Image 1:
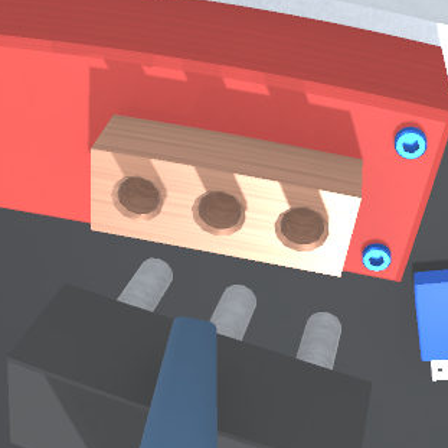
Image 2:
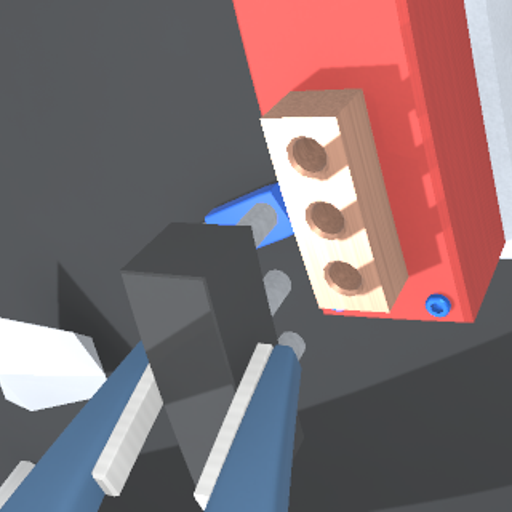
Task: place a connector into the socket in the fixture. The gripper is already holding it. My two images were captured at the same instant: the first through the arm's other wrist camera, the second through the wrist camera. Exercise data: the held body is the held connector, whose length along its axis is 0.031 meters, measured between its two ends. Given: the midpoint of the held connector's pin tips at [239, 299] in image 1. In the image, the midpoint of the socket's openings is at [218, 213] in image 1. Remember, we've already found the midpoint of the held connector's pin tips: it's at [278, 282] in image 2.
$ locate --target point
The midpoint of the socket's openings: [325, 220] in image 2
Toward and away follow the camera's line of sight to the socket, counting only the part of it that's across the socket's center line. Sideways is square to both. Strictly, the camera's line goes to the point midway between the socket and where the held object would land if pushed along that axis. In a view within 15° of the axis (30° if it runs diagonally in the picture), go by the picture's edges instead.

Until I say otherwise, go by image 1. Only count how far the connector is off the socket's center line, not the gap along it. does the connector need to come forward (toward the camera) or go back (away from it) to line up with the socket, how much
forward, 5 mm

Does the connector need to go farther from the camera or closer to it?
Closer to the camera, by 5 mm.

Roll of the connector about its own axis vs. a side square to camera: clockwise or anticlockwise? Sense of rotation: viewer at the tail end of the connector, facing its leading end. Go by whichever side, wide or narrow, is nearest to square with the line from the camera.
anticlockwise

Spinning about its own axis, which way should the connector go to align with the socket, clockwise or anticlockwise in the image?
It should go anticlockwise.

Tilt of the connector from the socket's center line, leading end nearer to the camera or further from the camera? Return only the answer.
further

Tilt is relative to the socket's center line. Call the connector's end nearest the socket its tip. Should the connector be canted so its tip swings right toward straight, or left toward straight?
Left

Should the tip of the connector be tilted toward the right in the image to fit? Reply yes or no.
no

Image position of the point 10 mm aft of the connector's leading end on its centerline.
[219, 342]

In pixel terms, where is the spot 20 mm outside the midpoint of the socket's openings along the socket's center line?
[189, 306]

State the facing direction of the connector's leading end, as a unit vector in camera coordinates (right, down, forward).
[0.18, -0.55, 0.82]

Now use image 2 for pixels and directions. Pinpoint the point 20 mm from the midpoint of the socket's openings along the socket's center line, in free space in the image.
[272, 292]

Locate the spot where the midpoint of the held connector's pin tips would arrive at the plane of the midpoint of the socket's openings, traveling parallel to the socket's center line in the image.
[305, 246]

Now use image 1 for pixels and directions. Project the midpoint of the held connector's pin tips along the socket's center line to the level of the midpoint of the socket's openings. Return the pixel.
[250, 252]
